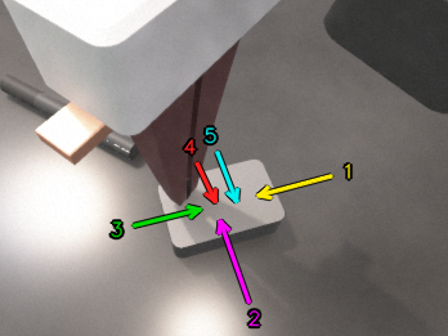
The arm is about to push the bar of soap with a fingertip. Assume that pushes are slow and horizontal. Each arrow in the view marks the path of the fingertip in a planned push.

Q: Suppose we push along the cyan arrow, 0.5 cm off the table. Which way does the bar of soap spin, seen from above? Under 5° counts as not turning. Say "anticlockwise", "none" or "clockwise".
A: clockwise
